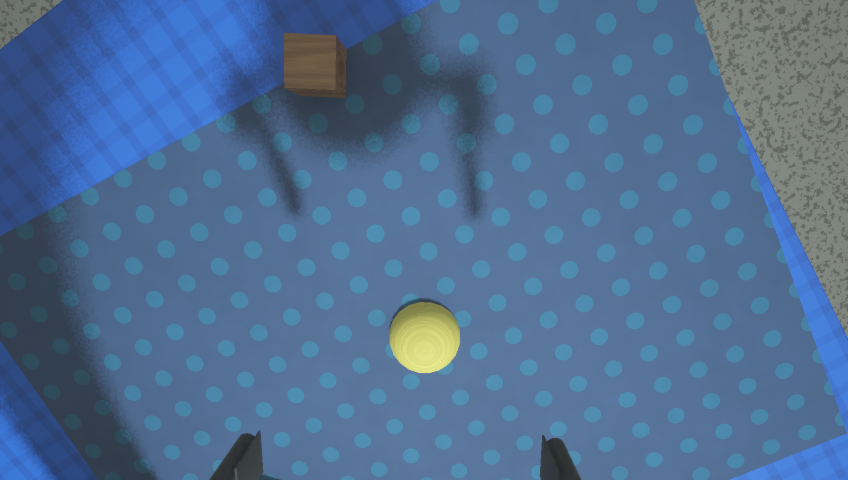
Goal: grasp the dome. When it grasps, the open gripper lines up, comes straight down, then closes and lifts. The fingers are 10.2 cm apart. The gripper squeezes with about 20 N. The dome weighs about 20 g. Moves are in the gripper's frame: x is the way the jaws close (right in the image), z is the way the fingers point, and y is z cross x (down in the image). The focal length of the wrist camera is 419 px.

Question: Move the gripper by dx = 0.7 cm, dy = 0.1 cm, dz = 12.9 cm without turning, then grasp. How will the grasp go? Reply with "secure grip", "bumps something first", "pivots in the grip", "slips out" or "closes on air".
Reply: slips out
